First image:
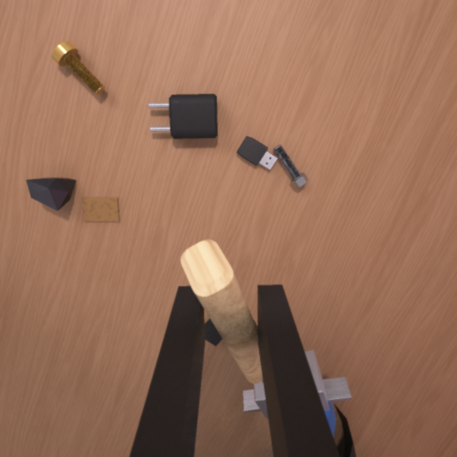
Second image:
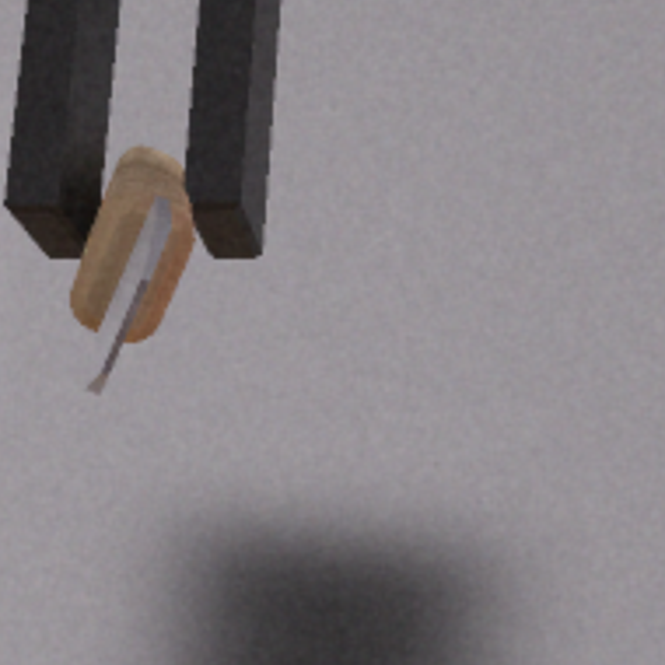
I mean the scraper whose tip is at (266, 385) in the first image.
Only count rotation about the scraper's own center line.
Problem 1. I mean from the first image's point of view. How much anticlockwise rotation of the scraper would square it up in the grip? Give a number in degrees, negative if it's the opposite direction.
-25

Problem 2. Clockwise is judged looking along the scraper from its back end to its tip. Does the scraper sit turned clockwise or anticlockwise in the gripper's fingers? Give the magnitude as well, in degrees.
anticlockwise, 25 degrees

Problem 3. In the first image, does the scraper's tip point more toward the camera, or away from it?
away

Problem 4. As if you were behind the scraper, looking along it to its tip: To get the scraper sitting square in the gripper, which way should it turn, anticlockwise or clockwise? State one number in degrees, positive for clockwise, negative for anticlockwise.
25

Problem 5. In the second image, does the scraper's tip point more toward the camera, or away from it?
toward
